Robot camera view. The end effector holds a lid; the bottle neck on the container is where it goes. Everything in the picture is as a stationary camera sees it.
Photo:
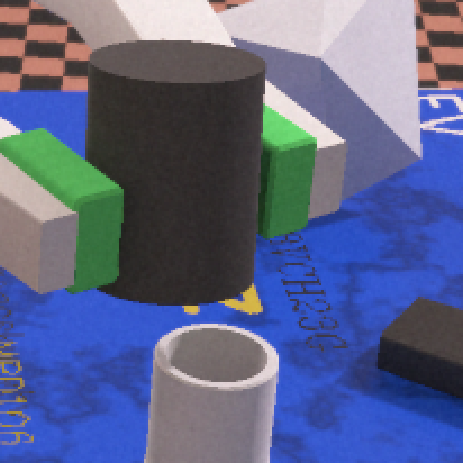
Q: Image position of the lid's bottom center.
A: (167, 277)
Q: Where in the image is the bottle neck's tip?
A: (216, 354)
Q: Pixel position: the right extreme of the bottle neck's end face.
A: (279, 360)
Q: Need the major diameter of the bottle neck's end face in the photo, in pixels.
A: 125
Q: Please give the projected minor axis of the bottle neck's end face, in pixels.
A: 65
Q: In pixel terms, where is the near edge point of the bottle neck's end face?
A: (214, 388)
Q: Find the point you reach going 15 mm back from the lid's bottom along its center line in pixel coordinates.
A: (173, 150)
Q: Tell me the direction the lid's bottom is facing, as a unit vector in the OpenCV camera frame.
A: [-0.02, 0.96, 0.29]
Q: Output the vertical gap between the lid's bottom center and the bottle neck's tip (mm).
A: 8.9
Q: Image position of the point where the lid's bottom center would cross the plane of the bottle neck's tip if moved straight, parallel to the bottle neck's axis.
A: (162, 344)
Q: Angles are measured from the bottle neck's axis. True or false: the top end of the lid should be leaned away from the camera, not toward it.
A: False
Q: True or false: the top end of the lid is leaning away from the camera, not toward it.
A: True
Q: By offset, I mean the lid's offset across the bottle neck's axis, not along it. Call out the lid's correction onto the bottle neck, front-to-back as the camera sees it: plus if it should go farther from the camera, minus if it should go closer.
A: -1.3 mm
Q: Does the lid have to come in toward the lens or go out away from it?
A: in
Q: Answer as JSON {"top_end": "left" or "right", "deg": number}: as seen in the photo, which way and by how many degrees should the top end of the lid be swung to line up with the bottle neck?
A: {"top_end": "right", "deg": 2}
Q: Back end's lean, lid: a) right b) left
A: b
